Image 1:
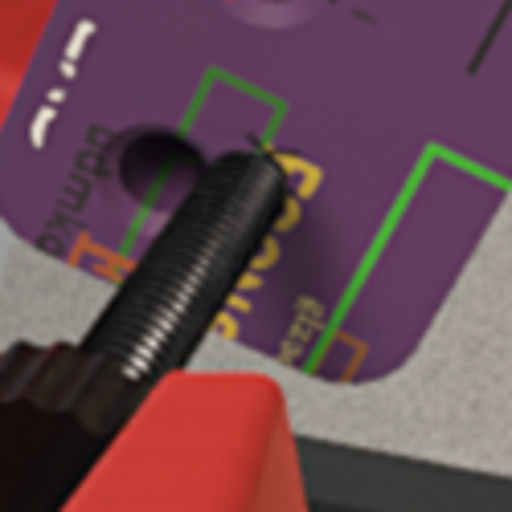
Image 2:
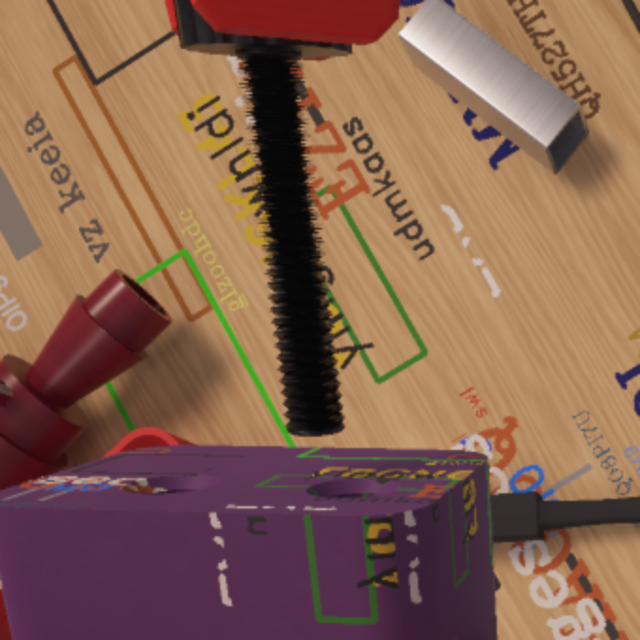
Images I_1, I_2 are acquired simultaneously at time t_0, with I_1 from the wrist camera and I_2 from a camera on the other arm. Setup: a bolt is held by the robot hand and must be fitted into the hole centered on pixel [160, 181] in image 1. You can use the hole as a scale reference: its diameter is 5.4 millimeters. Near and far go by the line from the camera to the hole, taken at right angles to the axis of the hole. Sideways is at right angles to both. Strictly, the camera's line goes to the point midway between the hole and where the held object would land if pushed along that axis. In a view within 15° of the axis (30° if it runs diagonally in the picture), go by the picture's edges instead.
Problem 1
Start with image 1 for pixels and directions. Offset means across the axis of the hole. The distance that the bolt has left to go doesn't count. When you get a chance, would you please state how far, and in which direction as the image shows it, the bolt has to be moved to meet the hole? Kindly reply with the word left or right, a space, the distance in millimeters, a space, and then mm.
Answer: left 4.4 mm
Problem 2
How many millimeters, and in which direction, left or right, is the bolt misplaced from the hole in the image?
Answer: 4.4 mm, right
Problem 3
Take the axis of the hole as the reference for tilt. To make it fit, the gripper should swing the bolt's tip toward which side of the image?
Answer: Left
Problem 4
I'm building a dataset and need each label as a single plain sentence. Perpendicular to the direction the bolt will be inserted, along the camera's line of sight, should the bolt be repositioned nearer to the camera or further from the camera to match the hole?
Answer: It should be repositioned further from the camera.
